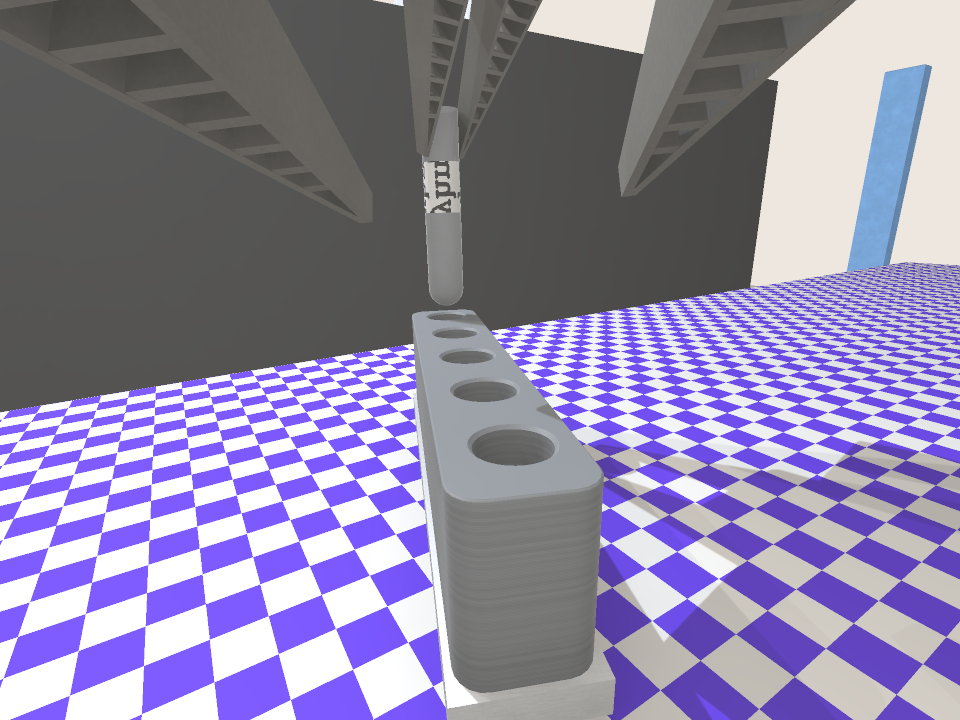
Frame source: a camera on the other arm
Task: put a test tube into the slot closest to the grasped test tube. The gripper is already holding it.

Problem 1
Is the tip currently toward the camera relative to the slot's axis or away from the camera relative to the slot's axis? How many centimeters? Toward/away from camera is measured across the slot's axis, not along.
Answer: Hard to tell from this view: probably between 0.90 cm toward and 0.30 cm away. I'd look again from closer, or from another side.

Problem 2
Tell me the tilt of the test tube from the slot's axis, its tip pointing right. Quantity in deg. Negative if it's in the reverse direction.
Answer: 0

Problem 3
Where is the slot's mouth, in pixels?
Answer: [447, 315]

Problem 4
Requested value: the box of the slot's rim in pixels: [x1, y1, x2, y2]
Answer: [428, 312, 465, 319]

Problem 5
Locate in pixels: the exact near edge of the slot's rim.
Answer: [447, 319]

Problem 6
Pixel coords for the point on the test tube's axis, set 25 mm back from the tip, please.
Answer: [445, 261]

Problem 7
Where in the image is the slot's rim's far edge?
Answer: [447, 312]

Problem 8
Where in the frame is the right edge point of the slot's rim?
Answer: [465, 315]

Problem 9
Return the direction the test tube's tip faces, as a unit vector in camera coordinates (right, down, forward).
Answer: [0.02, 0.96, 0.29]

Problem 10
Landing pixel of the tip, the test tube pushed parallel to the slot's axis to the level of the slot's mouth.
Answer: [447, 315]

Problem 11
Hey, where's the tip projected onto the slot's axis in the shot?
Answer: [446, 305]

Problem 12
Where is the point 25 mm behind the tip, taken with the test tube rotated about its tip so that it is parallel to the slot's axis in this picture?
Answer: [445, 261]
